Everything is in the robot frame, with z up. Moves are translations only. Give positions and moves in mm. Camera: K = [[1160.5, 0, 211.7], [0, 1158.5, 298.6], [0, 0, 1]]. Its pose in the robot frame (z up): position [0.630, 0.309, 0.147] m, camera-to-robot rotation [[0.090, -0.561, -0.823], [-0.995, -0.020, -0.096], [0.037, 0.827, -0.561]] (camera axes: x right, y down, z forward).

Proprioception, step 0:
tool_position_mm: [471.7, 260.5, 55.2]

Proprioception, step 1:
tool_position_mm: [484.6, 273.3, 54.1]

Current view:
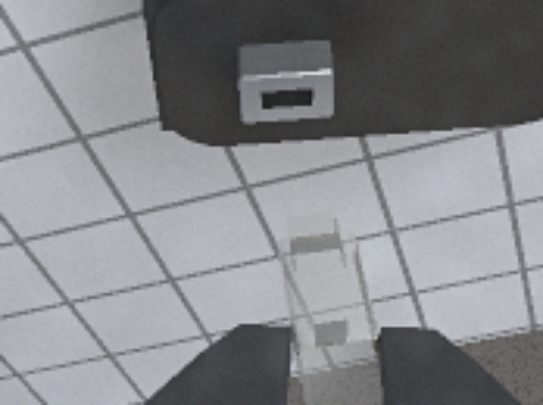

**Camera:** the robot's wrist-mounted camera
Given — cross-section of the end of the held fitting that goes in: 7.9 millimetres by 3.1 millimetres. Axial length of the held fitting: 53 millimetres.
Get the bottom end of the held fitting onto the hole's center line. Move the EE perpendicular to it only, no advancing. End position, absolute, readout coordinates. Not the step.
[484.3, 275.0, 54.1]
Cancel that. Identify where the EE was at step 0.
[471.7, 260.5, 55.2]
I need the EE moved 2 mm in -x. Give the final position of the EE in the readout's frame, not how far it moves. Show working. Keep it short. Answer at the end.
Now at [484.6, 273.3, 54.1]
Move by [-2.0, 0.0, 0.0]
x: 484.6 - 2.0 = 482.6
y: 273.3 + 0.0 = 273.3
z: 54.1 + 0.0 = 54.1
Answer: [482.6, 273.3, 54.1]
